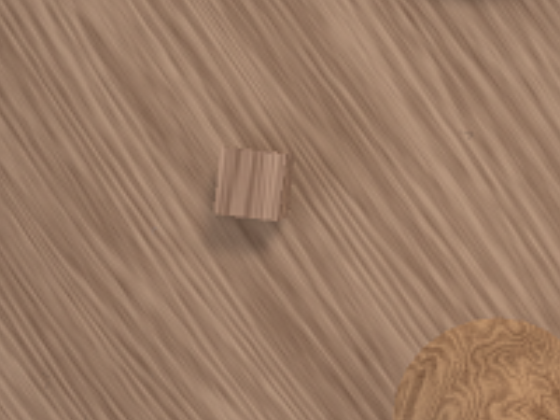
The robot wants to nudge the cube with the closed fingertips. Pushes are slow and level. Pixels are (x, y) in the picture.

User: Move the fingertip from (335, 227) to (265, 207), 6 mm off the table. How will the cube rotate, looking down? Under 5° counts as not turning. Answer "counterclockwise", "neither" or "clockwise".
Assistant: clockwise
